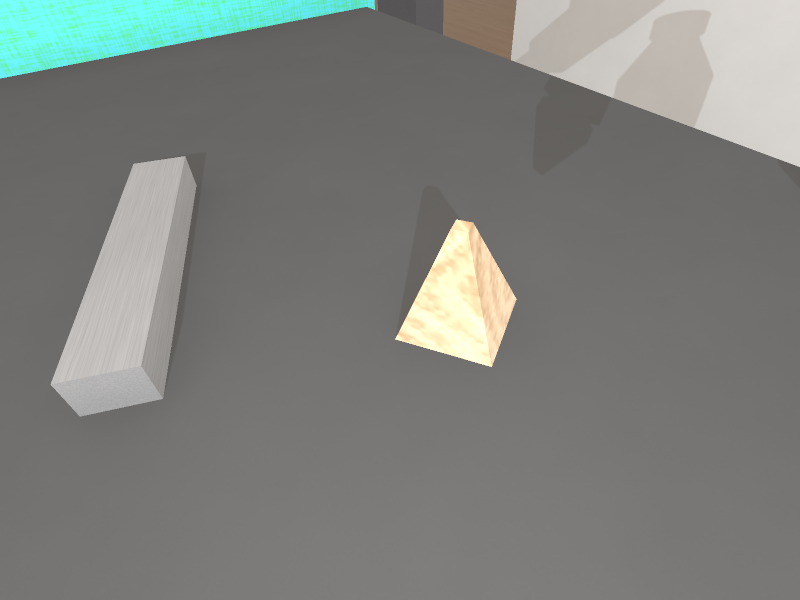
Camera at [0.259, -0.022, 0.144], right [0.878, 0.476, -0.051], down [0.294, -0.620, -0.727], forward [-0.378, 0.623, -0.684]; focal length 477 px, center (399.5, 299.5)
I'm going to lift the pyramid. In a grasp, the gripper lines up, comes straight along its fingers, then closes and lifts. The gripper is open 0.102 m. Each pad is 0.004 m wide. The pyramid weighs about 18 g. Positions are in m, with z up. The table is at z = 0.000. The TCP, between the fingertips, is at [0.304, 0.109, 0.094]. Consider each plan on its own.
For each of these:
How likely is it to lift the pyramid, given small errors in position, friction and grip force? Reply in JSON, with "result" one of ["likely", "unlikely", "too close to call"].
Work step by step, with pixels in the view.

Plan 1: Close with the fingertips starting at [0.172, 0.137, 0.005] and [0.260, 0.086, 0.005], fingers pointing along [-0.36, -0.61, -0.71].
Open fingertips: [413, 251] and [573, 402]
Their height above the table: 0.005 m
Way in: clear.
The fingers overlap it by 0.019 m from their tips.
They meet a corner or a slope.
That's too steep for friction to hold.
Answer: {"result": "unlikely"}

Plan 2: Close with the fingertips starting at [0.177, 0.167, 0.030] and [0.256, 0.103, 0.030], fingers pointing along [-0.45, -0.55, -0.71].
Open fingertips: [449, 178] and [587, 316]
Their height above the table: 0.030 m
Way in: clear.
Between the pads: nothing. They close 0.010 m short of it.
Answer: {"result": "unlikely"}

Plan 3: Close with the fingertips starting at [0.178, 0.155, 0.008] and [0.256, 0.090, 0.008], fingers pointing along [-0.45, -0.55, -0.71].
Open fingertips: [439, 229] and [567, 383]
Their height above the table: 0.008 m
Way in: clear.
The fingers overlap it by 0.008 m from their tips.
They meet a corner or a slope.
That's too steep for friction to hold.
Answer: {"result": "unlikely"}

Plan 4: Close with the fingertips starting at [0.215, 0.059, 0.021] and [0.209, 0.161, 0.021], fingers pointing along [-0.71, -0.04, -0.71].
Open fingertips: [417, 384] and [508, 216]
Their height above the table: 0.021 m
Way in: clear.
The fingers overlap it by 0.009 m from their tips.
Width at the pads: 0.025 m
Once gripped, the pads press on it about 20° from head-on.
Weight: about 18 g
Center of mass: [458, 294]
The pads can hold that.
Answer: {"result": "likely"}

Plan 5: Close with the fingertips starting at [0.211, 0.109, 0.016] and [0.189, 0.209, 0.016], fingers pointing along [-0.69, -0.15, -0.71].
Open fingertips: [468, 294] and [501, 169]
Their height above the table: 0.016 m
Way in: a finger hits the pyramid at [486, 280].
Answer: {"result": "unlikely"}
